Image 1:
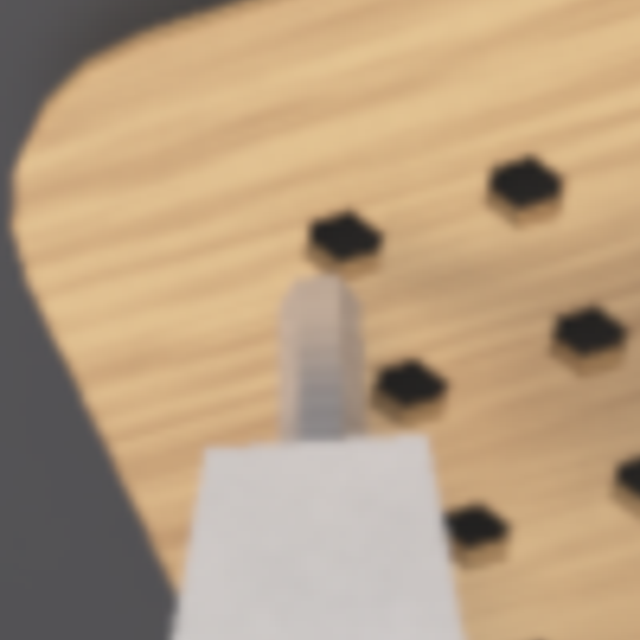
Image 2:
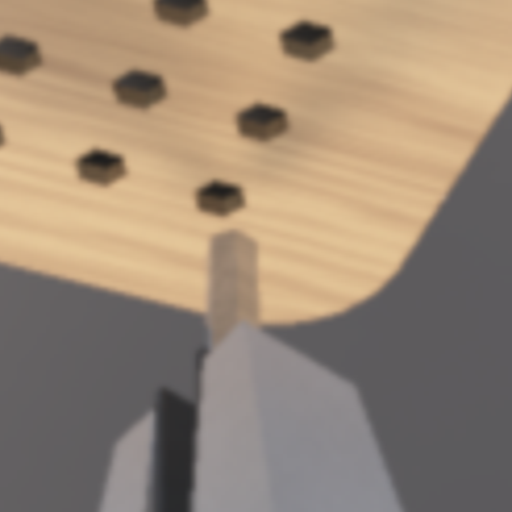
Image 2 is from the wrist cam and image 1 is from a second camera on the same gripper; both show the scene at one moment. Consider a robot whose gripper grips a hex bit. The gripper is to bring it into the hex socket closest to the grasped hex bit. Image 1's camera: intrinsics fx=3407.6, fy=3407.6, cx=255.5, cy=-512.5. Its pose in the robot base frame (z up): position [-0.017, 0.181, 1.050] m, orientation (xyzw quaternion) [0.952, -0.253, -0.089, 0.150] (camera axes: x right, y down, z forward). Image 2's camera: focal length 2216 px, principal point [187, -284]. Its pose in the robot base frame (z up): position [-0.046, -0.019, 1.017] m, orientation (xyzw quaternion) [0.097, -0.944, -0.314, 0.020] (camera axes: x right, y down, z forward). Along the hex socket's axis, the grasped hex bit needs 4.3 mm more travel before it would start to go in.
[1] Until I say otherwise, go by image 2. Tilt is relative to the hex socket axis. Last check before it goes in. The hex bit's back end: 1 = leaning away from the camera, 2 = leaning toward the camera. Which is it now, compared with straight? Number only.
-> 2
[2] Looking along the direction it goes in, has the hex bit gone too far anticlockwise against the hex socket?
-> No
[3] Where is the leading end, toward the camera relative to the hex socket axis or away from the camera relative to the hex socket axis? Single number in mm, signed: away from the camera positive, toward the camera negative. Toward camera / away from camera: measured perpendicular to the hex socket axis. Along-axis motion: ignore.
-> +0.3
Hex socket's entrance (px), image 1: [344, 246]
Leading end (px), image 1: [319, 301]
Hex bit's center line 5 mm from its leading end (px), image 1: [321, 372]
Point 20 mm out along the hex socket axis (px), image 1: [312, 493]
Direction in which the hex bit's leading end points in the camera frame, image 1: [0.00, -0.46, 0.89]
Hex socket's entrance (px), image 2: [219, 198]
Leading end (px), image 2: [231, 246]
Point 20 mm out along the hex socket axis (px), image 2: [216, 424]
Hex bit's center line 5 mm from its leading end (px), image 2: [232, 293]
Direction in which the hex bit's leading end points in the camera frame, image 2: [0.00, -0.46, 0.89]
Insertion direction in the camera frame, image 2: [0.02, -0.60, 0.80]
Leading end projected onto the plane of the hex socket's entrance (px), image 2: [231, 201]
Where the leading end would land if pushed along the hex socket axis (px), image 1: [326, 252]
